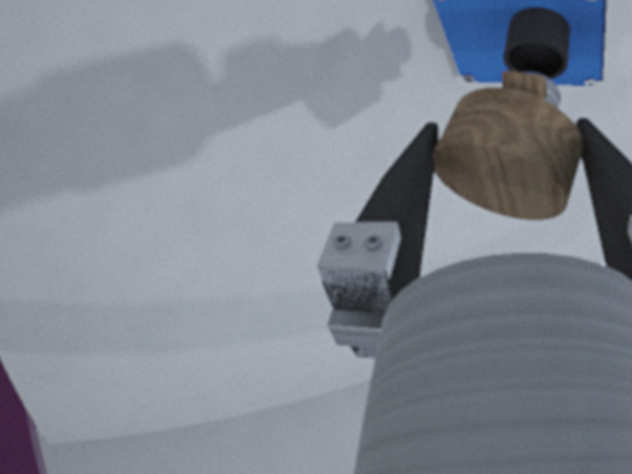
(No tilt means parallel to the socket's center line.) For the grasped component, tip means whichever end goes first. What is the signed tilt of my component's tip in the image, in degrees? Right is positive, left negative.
10°

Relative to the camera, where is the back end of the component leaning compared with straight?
Toward the camera

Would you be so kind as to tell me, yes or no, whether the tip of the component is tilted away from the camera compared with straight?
Yes

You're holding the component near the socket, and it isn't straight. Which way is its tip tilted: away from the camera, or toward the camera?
away

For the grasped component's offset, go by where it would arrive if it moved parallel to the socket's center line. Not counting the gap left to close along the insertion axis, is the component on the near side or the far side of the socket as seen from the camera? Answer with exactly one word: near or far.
near

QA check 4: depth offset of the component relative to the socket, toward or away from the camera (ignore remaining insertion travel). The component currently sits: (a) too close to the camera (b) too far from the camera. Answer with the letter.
a
